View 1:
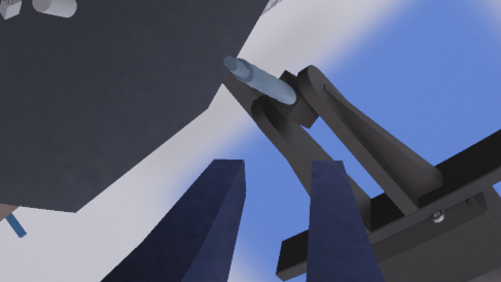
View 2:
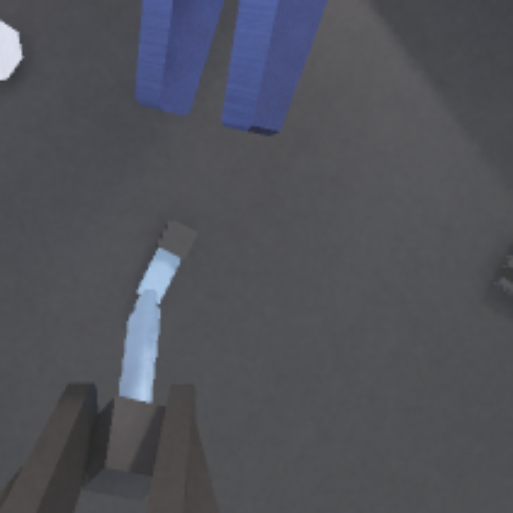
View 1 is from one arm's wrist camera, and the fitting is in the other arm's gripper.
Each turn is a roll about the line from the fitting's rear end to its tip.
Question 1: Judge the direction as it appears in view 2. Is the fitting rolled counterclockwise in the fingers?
no

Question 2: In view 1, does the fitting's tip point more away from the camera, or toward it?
toward

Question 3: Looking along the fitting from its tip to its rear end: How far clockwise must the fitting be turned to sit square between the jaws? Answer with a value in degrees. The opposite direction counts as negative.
+27
